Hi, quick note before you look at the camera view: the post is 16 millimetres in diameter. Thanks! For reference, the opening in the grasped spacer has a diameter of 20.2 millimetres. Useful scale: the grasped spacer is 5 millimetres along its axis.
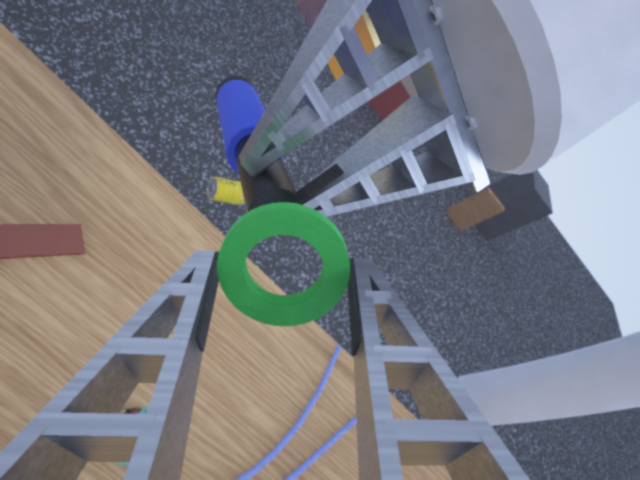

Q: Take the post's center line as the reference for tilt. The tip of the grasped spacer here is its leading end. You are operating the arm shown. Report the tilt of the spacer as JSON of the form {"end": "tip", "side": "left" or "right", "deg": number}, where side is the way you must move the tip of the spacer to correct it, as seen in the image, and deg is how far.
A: {"end": "tip", "side": "left", "deg": 10}
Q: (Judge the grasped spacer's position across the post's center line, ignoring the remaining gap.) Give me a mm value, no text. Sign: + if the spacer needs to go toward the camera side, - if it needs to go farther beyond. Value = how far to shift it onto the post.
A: 5
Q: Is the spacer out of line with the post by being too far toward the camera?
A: No
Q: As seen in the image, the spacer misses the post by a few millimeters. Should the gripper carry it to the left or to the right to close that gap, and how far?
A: To the right, 2 mm
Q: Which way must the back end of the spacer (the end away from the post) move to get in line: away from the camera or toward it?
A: Away from the camera
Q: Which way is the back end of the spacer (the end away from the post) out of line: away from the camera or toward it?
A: Toward it
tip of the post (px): (275, 212)
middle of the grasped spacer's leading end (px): (285, 262)
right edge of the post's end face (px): (301, 204)
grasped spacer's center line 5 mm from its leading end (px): (284, 271)
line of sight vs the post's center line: 33 degrees
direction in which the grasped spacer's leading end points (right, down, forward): [-0.04, -0.40, 0.92]
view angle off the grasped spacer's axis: 27 degrees
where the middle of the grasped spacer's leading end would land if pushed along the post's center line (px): (274, 228)
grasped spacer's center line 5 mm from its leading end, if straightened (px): (288, 274)
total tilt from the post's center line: 18 degrees
